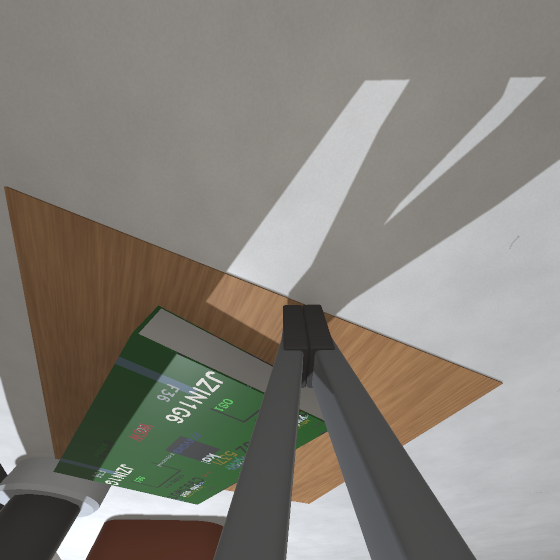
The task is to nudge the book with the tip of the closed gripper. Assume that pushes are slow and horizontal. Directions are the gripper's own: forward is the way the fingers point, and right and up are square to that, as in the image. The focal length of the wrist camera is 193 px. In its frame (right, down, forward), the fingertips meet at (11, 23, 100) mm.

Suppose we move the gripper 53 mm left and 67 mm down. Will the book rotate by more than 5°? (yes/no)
no
